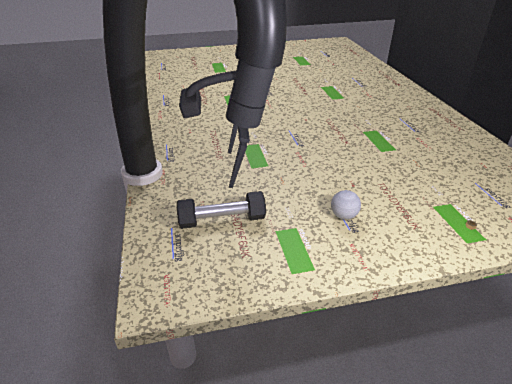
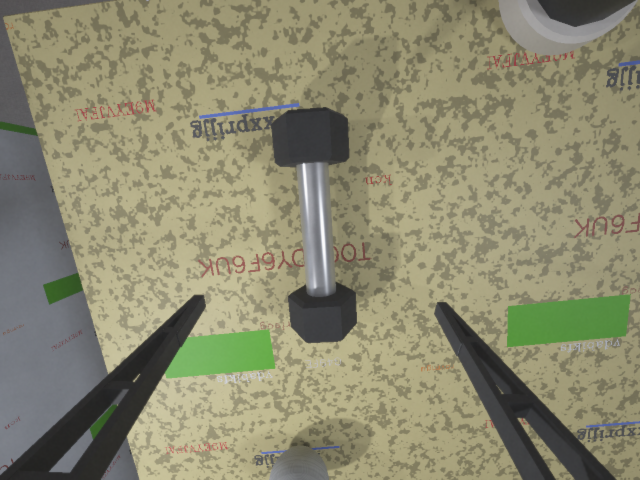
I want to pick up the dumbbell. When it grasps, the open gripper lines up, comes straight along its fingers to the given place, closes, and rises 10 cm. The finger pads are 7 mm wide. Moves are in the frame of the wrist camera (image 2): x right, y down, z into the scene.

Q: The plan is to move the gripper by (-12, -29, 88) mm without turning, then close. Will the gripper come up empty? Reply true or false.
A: false

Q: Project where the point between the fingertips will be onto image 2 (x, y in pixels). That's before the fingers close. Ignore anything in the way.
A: (305, 240)

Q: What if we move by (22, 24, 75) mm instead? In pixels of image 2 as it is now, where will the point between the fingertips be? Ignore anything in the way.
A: (349, 313)

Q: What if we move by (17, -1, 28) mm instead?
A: (349, 291)

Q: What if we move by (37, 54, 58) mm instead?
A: (374, 362)

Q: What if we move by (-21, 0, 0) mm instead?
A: (274, 304)
